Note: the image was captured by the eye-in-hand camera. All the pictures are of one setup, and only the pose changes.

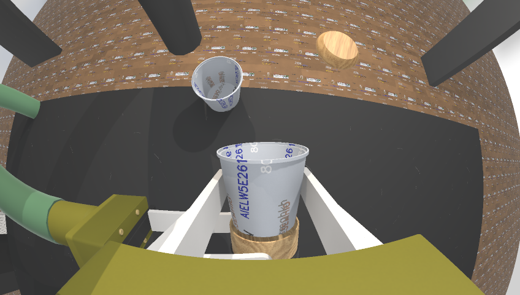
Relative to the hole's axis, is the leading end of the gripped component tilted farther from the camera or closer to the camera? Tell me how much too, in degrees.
0 degrees

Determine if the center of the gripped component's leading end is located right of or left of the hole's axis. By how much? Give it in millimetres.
0.0 mm
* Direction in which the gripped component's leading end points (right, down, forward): [0.02, 0.98, 0.18]

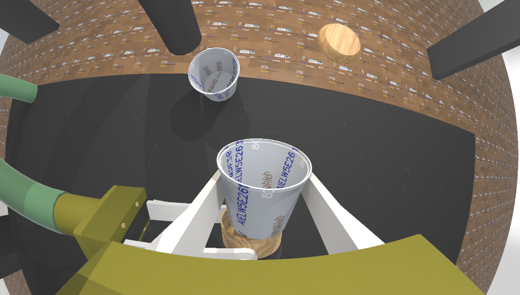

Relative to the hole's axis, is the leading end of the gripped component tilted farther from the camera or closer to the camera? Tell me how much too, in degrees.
9 degrees farther

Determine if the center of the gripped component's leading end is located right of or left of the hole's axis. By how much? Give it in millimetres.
5.1 mm right
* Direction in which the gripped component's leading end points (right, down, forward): [-0.10, 0.88, 0.46]

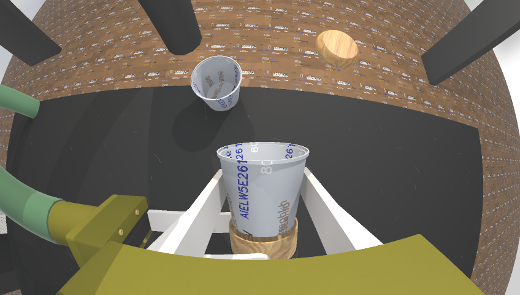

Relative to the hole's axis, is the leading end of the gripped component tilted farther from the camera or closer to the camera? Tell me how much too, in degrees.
0 degrees

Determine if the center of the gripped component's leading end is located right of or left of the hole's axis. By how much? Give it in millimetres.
0.3 mm right
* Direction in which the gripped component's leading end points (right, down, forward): [0.01, 0.98, 0.19]

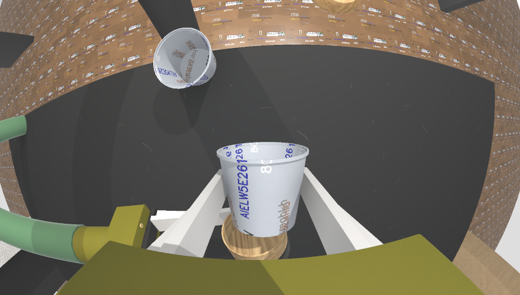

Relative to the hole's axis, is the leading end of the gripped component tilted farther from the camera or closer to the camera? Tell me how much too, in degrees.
22 degrees closer

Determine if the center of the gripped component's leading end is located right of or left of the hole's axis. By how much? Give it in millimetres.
10.6 mm right
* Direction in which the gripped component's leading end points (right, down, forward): [0.02, 0.98, 0.18]

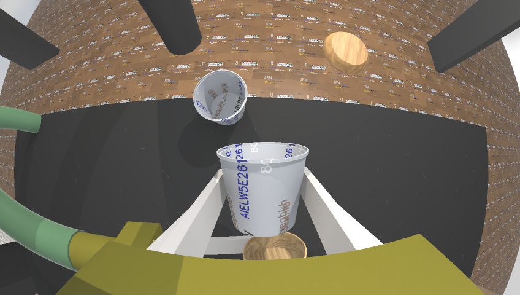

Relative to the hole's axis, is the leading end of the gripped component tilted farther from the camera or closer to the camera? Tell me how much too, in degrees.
5 degrees closer

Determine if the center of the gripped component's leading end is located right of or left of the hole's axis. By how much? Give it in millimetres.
7.1 mm left
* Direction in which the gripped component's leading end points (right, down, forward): [0.02, 0.98, 0.18]

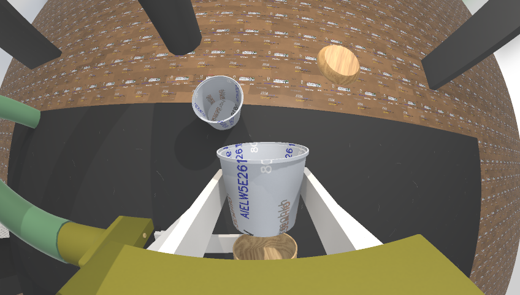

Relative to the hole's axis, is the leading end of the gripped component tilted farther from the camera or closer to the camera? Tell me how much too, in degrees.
0 degrees

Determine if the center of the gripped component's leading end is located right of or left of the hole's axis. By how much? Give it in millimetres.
0.2 mm left
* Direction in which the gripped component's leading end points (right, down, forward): [0.02, 0.98, 0.18]

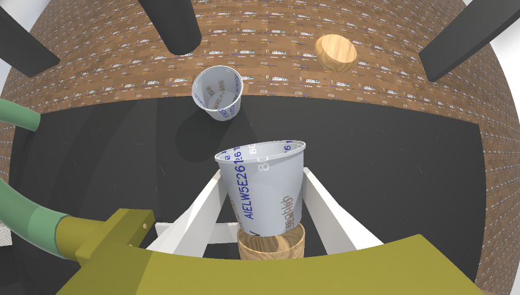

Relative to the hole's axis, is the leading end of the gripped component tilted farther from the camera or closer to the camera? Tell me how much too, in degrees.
1 degree closer

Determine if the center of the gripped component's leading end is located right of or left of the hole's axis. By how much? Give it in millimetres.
0.0 mm
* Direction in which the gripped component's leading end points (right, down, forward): [0.14, 0.98, 0.16]

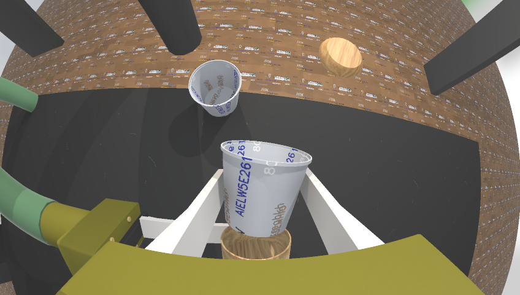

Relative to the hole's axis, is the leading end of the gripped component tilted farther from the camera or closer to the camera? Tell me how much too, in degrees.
0 degrees

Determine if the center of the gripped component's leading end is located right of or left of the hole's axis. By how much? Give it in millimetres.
0.1 mm right
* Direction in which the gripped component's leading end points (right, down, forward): [-0.14, 0.97, 0.19]
